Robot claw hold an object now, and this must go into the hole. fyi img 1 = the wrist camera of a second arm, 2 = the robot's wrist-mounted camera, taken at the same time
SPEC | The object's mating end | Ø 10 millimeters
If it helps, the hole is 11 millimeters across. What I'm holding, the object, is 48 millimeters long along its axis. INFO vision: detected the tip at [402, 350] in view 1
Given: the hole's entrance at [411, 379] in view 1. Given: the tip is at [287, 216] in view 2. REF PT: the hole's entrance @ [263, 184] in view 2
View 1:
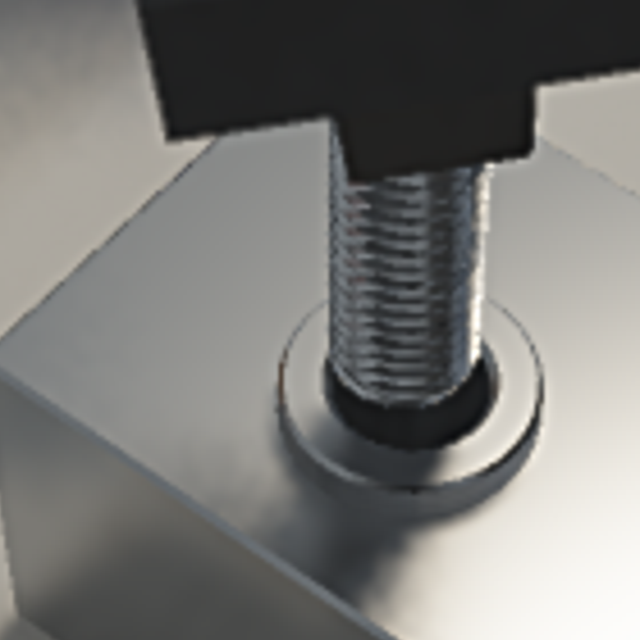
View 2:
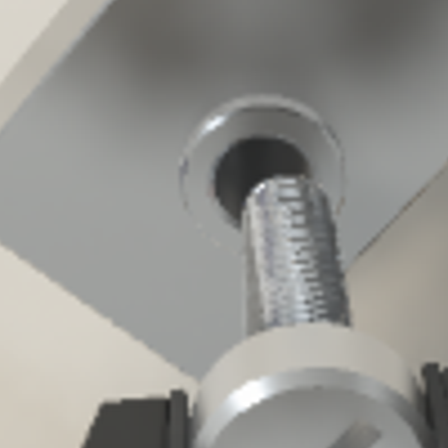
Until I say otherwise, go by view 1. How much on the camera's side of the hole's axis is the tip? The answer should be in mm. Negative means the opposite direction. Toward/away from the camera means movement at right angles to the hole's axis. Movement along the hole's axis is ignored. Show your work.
View 1: tip at [402, 350], hole at [411, 379]
View 2: tip at [287, 216], hole at [263, 184]
Let g be the gap along the axis, d the offset away from view 1's camera, and s the offset to the right in view 1
s ≈ -0.7 mm
In view 1 it looks 1.9 mm out along the axis: 0.58 g + 0.82 d = 1.9
In view 2 it looks 2.3 mm across the axis (right is positive): -0.99 d + 0.13 s = 2.3
Solving: g = 6.7 mm, d = -2.4 mm
Answer: 2.4
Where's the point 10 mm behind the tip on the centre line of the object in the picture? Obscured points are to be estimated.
[406, 258]
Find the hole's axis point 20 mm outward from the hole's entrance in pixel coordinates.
[419, 197]
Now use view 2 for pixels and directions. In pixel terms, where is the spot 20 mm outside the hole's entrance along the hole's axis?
[269, 266]
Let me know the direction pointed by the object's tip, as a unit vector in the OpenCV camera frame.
[-0.03, -0.42, 0.91]
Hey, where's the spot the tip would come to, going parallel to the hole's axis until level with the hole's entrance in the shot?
[285, 191]
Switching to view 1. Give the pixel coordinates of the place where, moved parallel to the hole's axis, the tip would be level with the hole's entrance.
[400, 407]
